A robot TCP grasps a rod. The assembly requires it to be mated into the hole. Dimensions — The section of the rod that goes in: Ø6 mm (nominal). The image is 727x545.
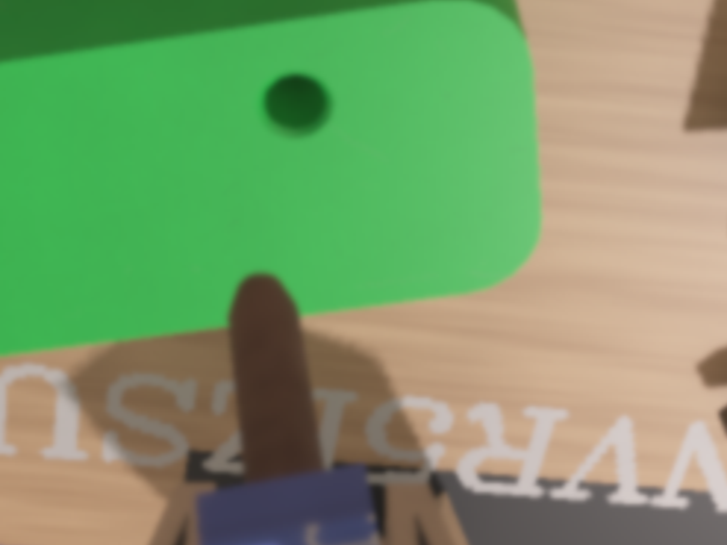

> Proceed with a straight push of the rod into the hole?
Not yet. Swing the rod's rear end 3.4° left and 3.3° away from the camera, pivoting on its tip. Shift the rod 4 mm right and 2 mm away from the camera. Then push it straight in.
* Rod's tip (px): [260, 292]
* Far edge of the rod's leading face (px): [261, 312]
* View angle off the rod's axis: 34.3°
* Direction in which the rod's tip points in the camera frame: [-0.09, -0.62, 0.78]
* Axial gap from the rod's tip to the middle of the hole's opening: 33 mm
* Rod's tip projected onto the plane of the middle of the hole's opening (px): [253, 88]
